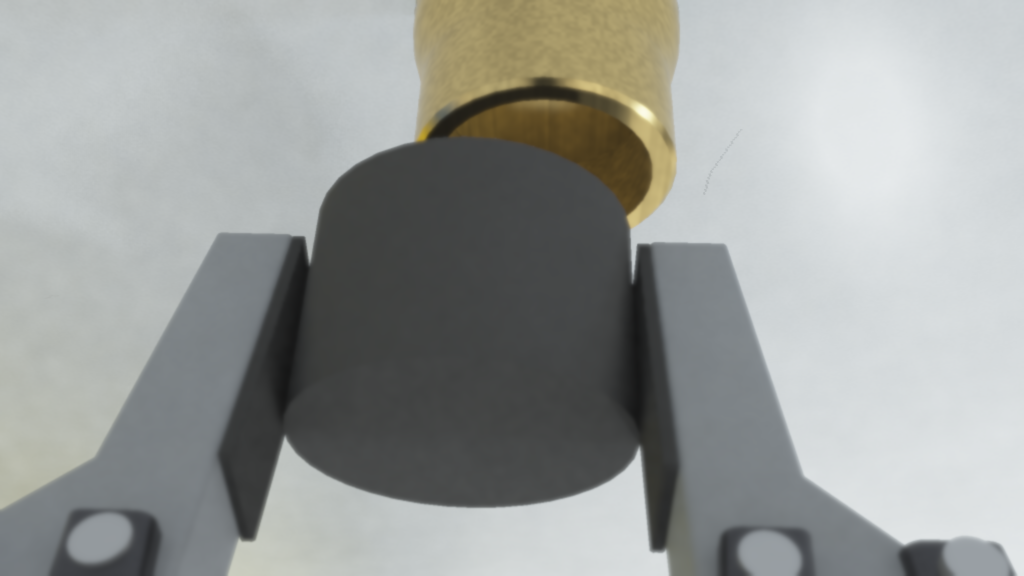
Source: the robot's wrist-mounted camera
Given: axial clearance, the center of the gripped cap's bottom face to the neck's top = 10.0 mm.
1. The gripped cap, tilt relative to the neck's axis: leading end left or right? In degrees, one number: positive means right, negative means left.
0.0
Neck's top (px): (543, 176)
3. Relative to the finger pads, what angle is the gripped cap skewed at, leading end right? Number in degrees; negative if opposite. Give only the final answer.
0.0
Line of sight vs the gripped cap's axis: 54.0°
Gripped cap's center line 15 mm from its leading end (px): (467, 350)
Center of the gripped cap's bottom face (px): (474, 240)
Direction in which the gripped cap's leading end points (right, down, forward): [0.03, -0.84, 0.54]
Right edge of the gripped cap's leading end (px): (629, 246)
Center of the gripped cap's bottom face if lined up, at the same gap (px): (542, 242)
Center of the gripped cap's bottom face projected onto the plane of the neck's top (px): (478, 175)
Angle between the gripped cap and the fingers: 18.0°
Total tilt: 0.0°
